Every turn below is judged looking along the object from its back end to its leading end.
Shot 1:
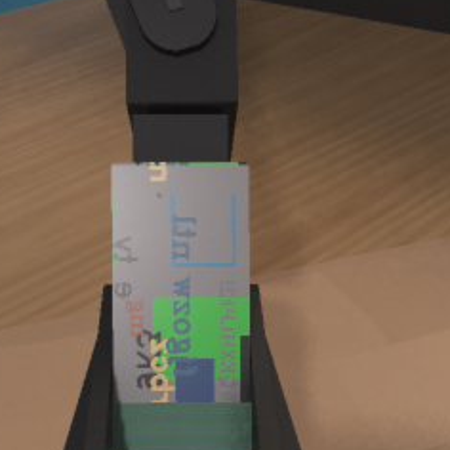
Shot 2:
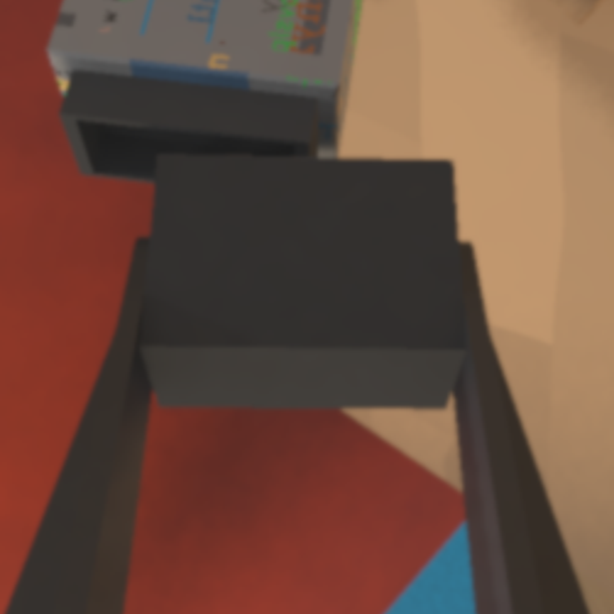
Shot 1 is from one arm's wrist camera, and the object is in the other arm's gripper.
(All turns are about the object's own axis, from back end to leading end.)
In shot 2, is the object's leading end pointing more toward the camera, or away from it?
away
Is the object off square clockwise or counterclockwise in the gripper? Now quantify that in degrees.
0 degrees
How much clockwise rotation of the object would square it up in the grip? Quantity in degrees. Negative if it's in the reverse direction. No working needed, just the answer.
0
